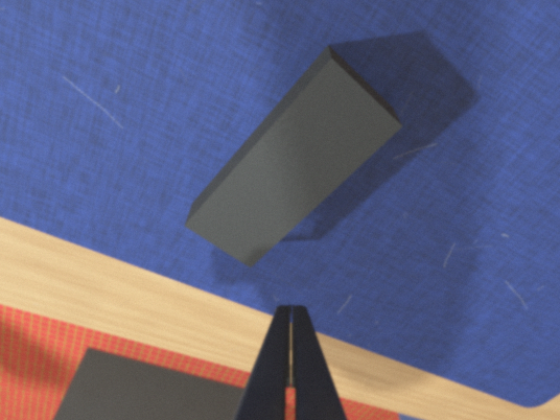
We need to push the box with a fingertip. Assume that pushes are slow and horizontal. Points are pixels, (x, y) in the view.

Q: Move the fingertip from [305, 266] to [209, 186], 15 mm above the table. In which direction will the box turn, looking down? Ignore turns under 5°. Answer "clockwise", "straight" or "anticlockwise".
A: clockwise
